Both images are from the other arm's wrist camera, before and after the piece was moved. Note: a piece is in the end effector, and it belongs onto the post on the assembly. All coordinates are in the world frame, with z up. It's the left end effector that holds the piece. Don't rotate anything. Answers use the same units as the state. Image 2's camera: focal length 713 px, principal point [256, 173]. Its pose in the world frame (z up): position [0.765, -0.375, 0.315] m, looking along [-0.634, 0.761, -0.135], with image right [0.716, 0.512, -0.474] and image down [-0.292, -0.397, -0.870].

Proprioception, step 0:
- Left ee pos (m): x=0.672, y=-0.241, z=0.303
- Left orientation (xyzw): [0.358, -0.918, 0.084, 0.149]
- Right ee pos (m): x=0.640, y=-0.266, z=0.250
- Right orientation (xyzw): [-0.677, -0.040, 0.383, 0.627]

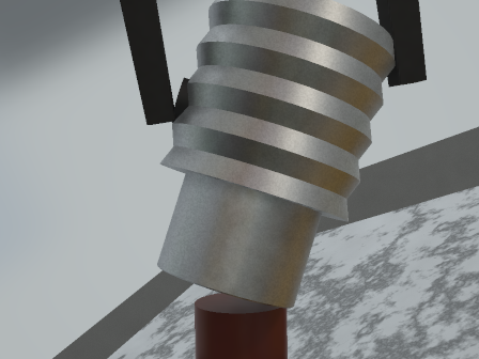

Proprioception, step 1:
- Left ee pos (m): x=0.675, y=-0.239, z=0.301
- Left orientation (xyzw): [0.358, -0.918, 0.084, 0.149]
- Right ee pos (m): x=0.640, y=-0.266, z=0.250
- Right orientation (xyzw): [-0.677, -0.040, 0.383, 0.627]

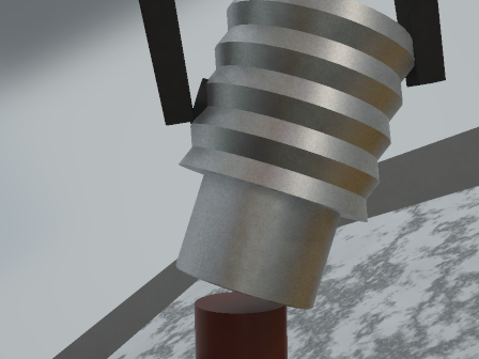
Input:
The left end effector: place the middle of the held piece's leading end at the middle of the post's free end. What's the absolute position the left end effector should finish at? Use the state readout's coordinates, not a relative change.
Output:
x=0.665, y=-0.233, z=0.295
